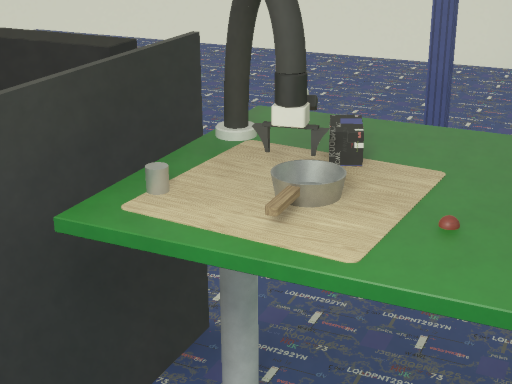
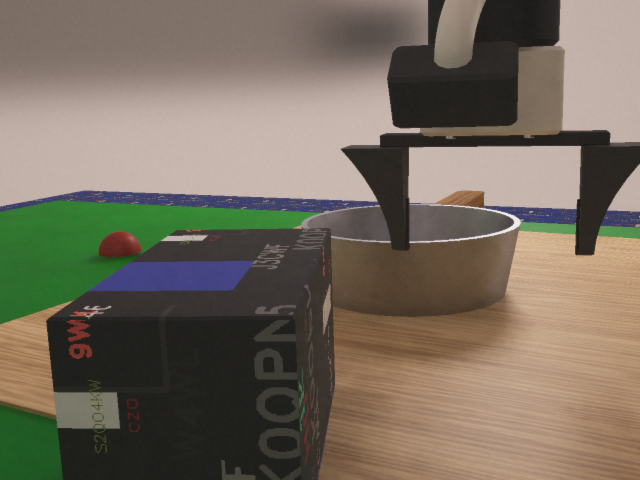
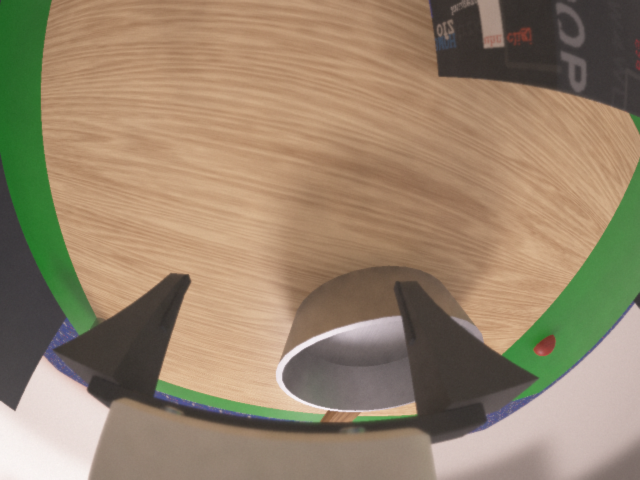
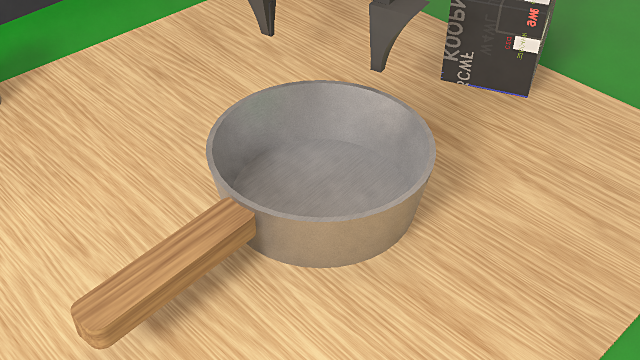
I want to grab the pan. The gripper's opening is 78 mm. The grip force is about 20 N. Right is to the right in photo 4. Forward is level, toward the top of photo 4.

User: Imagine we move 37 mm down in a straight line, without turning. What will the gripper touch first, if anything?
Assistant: Nothing
